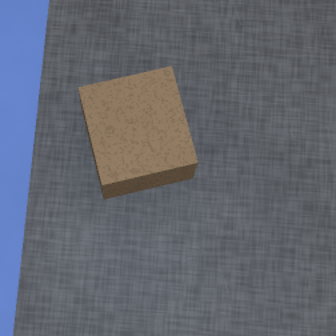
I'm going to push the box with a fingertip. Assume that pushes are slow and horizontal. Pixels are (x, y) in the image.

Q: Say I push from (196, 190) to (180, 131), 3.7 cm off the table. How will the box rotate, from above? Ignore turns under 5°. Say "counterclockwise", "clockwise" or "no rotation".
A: counterclockwise
